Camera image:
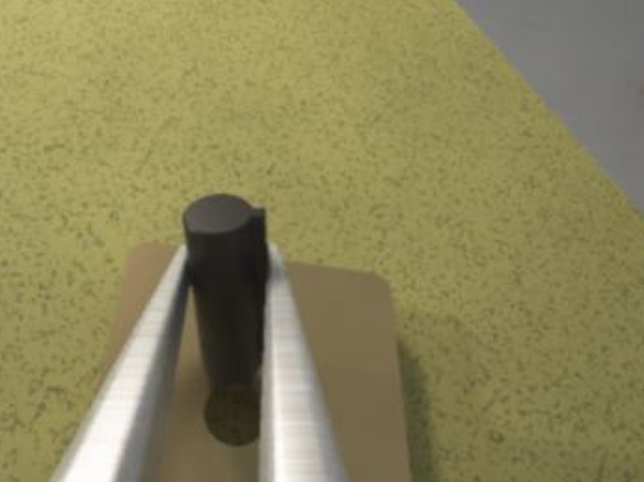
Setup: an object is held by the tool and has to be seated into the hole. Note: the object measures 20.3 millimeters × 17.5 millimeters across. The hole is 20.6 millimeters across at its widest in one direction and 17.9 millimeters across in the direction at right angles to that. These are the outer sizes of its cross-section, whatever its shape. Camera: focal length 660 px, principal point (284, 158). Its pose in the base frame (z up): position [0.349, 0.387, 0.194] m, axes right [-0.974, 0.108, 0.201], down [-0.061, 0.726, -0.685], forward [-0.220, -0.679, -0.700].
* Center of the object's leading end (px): (232, 360)
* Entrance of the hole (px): (235, 413)
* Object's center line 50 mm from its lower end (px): (218, 220)
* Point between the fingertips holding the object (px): (230, 254)
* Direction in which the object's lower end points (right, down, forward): [0.02, 0.85, 0.53]
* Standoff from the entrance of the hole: 5.1 mm
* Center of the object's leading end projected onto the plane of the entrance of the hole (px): (229, 368)
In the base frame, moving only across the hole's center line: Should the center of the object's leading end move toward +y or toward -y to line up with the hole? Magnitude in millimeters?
+y, 13.1 mm
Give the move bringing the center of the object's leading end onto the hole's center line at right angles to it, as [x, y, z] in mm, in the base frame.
[-1.0, 13.1, 0.0]
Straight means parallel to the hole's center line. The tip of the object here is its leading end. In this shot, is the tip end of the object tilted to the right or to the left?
It's tilted to the right.
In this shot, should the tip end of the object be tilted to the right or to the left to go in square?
It should be tilted to the left.
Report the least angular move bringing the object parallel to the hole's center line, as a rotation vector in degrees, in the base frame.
[-15, -11, 0]
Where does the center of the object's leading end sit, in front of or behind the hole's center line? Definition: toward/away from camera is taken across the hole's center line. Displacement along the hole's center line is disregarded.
Behind
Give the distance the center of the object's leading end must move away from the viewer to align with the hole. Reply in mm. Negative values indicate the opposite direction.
-11.9
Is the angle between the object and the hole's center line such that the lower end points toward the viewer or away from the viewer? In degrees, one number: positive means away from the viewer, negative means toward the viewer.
-11
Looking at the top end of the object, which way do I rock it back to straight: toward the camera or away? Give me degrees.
Toward the camera, 11°
